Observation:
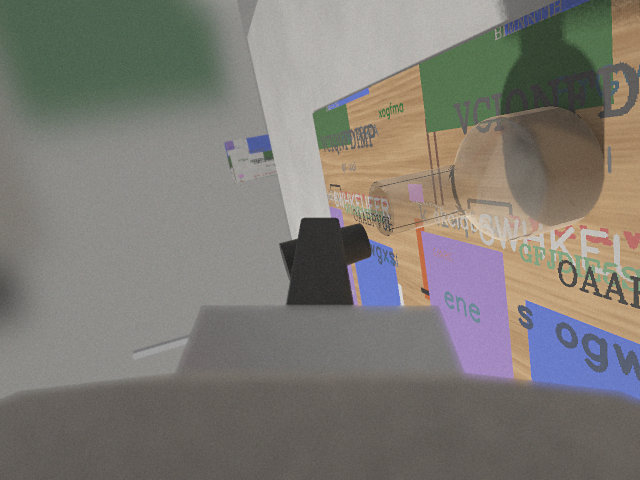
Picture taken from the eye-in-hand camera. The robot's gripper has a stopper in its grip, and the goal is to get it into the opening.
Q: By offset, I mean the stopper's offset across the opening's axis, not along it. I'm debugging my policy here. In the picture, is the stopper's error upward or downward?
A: Downward
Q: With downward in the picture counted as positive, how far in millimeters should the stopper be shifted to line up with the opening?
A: -8.8 mm
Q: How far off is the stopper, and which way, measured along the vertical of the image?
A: 8.8 mm toward the bottom
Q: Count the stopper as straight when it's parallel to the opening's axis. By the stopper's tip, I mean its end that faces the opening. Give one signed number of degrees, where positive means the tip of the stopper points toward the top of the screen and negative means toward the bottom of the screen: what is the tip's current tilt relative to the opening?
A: 2
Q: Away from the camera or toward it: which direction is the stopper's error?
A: Away from the camera.
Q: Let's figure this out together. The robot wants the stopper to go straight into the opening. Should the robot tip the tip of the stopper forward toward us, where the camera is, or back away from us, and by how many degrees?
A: Back away from us, 6 degrees.
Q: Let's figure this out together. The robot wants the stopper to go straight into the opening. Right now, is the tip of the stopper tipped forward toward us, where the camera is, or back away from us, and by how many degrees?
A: Forward toward us, 6 degrees.
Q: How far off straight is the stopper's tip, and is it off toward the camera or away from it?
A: 6°, toward the camera
